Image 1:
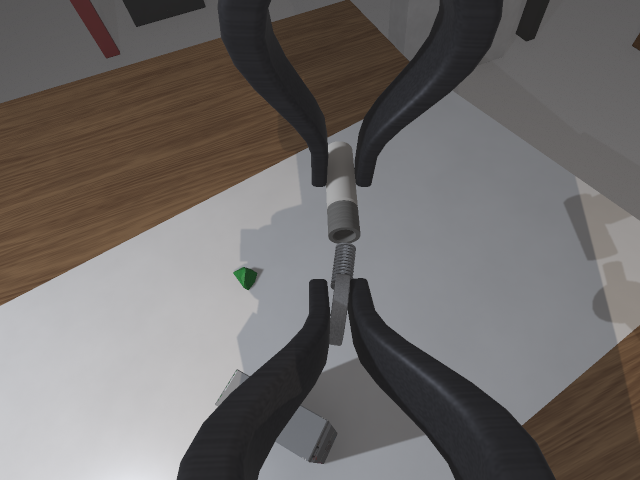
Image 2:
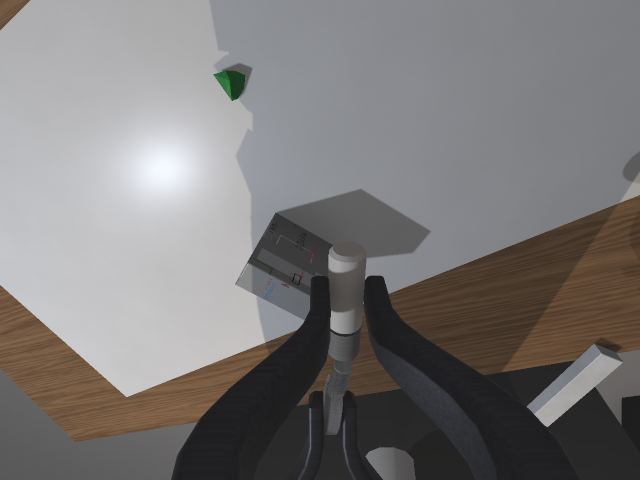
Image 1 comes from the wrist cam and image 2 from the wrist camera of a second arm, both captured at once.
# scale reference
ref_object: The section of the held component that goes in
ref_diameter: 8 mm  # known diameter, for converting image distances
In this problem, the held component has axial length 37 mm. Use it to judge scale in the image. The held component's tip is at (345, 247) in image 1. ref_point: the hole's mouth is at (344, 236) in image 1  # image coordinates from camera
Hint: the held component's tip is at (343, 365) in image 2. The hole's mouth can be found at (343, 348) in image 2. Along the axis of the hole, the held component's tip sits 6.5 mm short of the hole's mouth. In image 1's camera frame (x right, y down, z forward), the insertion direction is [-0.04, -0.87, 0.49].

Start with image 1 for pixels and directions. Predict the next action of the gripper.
Swing the held component's rear end 9 deg right, pivoting on its tip. Shift the held component 2.6 mm away from the camera. Then guide it straight in.
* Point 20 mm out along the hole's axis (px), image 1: (347, 282)
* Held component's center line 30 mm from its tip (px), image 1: (336, 323)
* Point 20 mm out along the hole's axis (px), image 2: (341, 382)
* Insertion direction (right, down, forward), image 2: [0.01, -0.86, -0.51]
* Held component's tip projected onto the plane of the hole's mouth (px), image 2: (343, 353)
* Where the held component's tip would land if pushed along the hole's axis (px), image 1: (344, 232)
